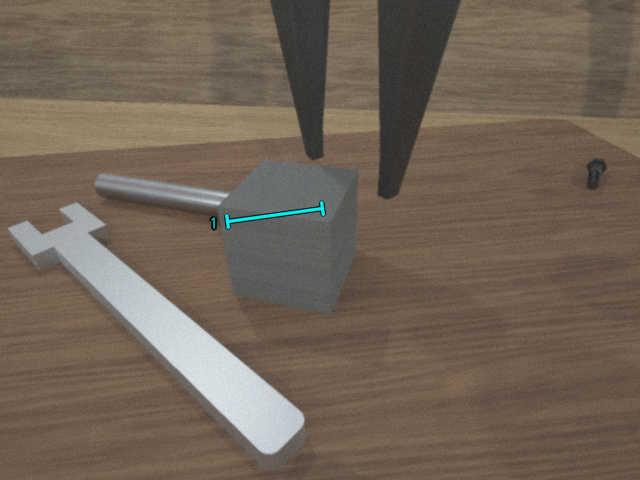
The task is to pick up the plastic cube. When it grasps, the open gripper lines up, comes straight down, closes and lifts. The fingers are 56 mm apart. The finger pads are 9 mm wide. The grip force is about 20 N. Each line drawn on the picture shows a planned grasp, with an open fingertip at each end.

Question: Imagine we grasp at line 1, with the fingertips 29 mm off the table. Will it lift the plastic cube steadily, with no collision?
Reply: No.
